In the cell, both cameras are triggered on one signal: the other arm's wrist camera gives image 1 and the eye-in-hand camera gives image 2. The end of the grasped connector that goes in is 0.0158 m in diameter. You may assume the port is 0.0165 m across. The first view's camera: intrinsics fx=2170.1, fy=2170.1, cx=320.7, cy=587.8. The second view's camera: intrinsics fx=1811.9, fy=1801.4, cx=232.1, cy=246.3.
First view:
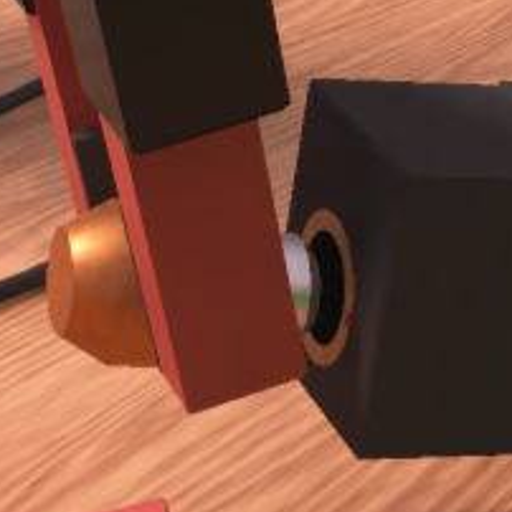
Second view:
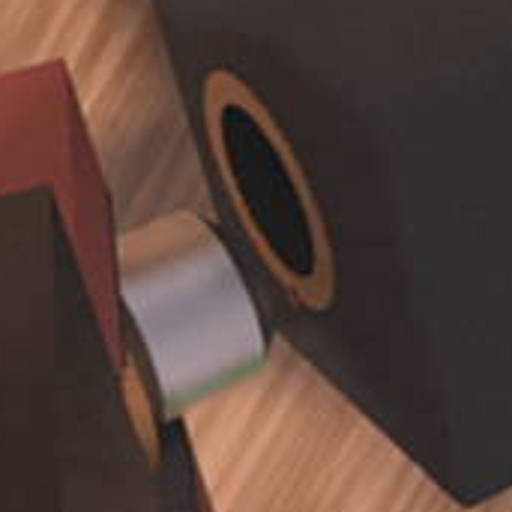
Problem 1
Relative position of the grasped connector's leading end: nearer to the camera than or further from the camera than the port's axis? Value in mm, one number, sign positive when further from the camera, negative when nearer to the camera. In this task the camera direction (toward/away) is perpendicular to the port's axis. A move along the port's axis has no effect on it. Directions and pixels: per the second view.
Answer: 1
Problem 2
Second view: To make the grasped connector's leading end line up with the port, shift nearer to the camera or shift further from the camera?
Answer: nearer
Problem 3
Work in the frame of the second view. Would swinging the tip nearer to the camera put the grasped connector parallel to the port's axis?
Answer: yes
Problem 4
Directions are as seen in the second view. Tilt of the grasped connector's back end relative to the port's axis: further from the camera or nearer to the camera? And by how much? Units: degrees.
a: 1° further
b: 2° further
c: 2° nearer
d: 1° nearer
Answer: c
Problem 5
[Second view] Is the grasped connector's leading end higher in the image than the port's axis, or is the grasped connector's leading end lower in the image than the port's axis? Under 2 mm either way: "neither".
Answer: lower
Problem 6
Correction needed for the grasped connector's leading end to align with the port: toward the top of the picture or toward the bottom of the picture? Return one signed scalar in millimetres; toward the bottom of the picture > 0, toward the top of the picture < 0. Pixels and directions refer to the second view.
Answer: -6
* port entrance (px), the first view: (323, 287)
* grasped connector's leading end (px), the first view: (306, 291)
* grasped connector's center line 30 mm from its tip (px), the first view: (97, 282)
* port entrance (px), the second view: (266, 191)
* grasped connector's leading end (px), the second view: (242, 284)
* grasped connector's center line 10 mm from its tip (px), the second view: (138, 331)
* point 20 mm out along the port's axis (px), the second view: (55, 288)
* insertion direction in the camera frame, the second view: [0.88, -0.41, 0.25]
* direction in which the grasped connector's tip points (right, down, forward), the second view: [0.87, -0.39, 0.30]
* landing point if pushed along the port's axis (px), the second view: (294, 259)
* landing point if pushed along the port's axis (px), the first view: (340, 291)
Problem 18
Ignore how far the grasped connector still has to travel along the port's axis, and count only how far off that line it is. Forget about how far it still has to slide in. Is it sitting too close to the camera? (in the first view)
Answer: Yes
